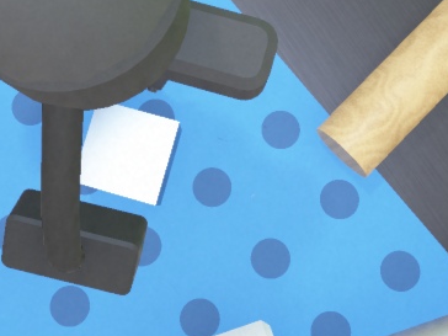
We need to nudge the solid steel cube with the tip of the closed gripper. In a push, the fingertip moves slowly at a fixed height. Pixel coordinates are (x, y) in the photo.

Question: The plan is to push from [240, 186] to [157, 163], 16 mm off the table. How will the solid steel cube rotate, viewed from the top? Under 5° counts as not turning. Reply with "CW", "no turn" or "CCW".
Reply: no turn
